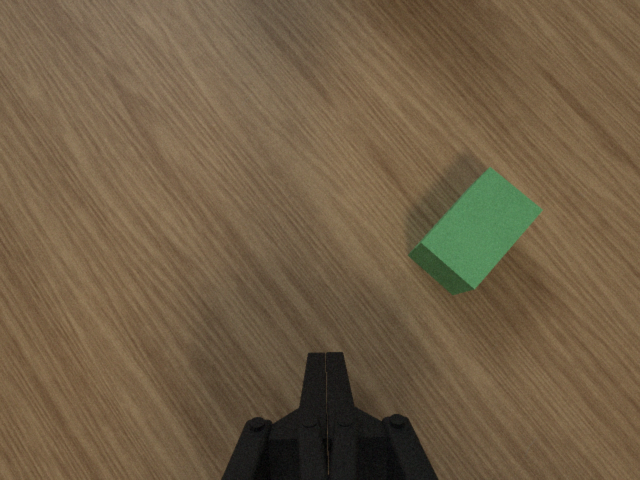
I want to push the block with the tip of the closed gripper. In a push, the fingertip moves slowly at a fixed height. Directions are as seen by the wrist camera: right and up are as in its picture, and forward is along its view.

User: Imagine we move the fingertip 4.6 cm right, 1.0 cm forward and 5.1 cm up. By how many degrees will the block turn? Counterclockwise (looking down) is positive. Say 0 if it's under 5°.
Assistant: -23

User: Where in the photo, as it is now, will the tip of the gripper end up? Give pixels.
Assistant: (438, 243)

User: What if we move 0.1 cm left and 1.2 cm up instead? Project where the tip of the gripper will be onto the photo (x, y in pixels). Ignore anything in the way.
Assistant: (323, 344)

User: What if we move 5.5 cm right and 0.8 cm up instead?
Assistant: (469, 355)
